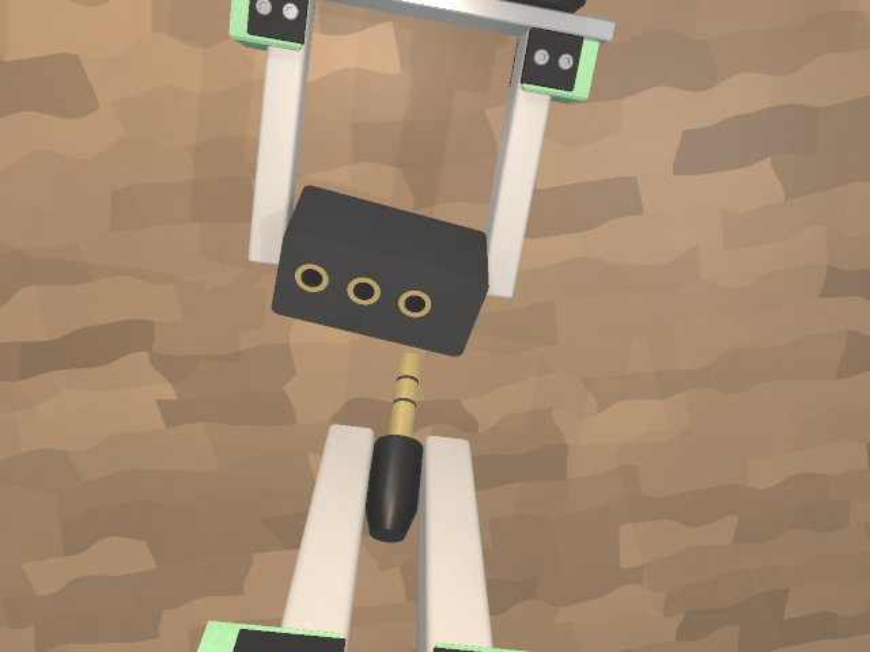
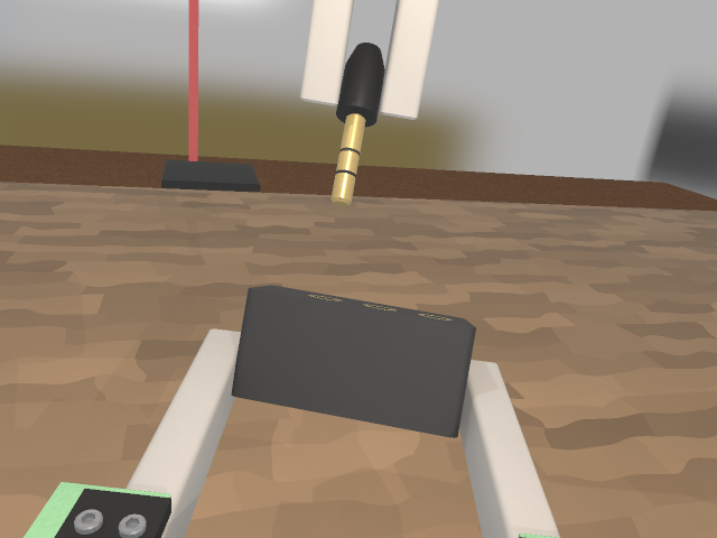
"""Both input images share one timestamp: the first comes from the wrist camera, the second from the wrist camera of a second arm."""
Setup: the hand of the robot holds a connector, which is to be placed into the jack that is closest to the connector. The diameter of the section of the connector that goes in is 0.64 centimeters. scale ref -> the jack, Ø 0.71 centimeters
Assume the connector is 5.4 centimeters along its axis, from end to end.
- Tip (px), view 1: (410,355)
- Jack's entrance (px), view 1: (414,304)
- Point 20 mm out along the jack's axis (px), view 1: (411,342)
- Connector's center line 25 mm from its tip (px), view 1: (401,430)
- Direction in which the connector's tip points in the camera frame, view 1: [0.09, -0.78, 0.62]
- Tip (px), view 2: (340,204)
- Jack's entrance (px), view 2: (325,298)
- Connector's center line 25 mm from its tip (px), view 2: (353,130)
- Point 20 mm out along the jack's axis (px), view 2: (336,234)
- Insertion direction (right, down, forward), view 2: [-0.17, 0.99, 0.01]
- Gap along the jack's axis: 29.4 mm
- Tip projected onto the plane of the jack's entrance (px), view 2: (324,298)
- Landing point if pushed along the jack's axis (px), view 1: (416,298)
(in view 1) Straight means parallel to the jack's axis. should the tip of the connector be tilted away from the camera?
yes
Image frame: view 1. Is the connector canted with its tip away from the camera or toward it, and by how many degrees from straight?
Tip toward the camera, 14°
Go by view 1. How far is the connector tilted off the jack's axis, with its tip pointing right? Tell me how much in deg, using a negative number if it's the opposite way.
2
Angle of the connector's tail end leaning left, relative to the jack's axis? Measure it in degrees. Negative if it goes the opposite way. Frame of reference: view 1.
2
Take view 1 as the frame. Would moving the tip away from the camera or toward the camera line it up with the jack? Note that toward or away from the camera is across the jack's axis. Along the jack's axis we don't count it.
Away
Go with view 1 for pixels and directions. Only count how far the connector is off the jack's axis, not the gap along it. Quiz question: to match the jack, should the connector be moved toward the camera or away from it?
Away from it
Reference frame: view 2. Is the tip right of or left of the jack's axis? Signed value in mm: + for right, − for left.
-0.2
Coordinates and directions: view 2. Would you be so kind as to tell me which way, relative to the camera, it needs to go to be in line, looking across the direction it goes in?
Away from the camera
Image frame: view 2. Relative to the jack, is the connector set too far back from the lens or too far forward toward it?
Too far forward toward the lens, 2.4 mm.
